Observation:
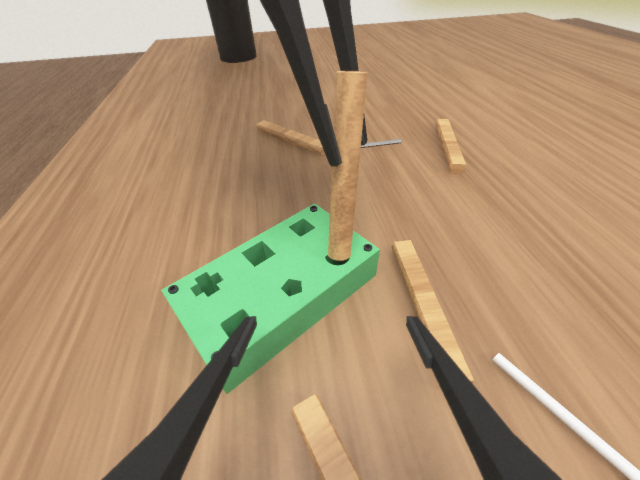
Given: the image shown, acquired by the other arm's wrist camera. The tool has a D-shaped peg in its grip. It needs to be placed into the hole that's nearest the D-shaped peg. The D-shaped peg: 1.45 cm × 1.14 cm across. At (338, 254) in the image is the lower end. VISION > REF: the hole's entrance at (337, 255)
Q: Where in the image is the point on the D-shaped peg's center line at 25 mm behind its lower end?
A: (341, 216)

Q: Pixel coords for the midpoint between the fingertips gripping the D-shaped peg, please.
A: (349, 154)

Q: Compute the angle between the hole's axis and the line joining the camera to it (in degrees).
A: 42

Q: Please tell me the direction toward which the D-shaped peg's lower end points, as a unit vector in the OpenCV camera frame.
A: [-0.03, 0.88, 0.48]

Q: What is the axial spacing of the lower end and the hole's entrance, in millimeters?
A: 2.1

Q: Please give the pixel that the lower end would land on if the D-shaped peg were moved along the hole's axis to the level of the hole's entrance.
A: (338, 256)

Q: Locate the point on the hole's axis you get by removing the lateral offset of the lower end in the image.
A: (337, 253)

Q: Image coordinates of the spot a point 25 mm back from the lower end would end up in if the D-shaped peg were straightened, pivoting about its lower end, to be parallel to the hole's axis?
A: (339, 224)

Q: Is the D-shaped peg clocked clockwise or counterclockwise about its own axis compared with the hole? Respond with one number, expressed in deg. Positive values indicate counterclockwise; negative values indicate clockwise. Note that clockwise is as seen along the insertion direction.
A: 12

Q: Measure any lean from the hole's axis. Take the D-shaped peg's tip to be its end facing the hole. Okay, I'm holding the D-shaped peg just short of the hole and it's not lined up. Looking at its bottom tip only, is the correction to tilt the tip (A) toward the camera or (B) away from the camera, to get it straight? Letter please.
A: B

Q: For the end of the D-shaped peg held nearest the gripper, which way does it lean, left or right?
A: right

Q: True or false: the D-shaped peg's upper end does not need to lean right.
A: true

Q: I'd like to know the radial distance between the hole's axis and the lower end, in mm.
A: 1.3
